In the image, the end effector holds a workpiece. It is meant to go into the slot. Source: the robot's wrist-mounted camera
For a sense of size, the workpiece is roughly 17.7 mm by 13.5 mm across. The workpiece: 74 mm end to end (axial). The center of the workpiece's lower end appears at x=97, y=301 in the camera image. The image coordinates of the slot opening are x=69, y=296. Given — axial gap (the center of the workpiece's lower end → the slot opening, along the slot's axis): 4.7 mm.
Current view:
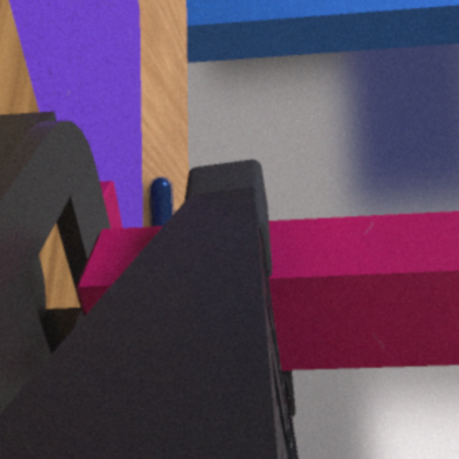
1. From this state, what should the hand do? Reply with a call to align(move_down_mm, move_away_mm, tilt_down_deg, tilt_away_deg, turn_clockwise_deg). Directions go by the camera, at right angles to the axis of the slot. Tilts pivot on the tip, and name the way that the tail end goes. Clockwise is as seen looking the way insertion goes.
align(-0.9, 0.2, 0, 0, 0)
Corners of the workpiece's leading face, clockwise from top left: x=96, y=237, x=116, y=312, x=98, y=367, x=75, y=287
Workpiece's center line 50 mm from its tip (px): x=425, y=288
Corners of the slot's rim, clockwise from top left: x=70, y=195, x=100, y=309, x=67, y=404, x=26, y=278
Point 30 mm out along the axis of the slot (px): x=259, y=288
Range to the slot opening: 10.2 cm
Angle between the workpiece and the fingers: 87 deg
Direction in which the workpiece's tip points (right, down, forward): [-0.99, 0.06, 0.08]
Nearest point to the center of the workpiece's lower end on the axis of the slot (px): x=98, y=295
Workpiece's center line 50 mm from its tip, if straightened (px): x=424, y=287
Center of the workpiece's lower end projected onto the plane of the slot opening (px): x=68, y=302
